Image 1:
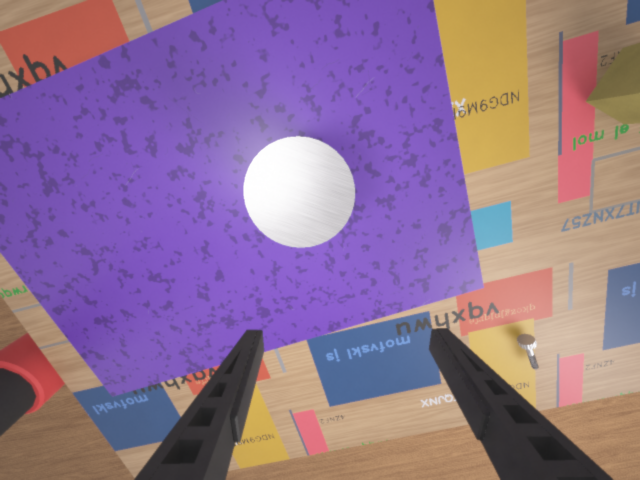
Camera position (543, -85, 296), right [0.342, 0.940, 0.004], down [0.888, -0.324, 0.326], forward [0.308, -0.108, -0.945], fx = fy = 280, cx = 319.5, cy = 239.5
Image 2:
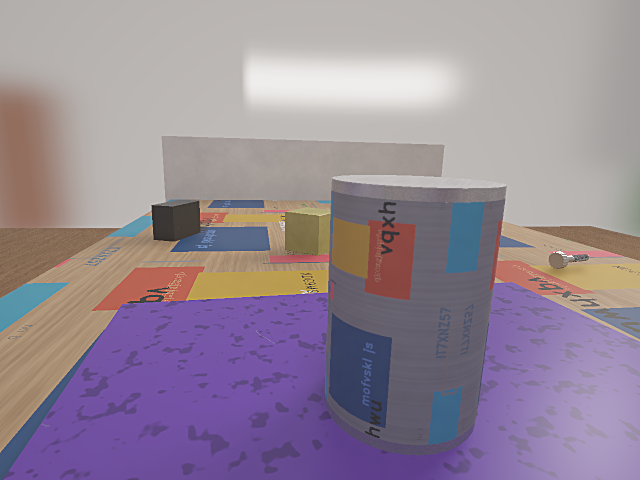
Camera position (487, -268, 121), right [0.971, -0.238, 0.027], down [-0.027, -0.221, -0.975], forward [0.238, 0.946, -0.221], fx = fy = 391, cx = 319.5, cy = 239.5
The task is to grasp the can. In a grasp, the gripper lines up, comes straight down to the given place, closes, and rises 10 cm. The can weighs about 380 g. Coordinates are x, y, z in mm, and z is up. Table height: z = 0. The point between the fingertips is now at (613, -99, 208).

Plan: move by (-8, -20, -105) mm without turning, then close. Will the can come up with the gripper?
No.
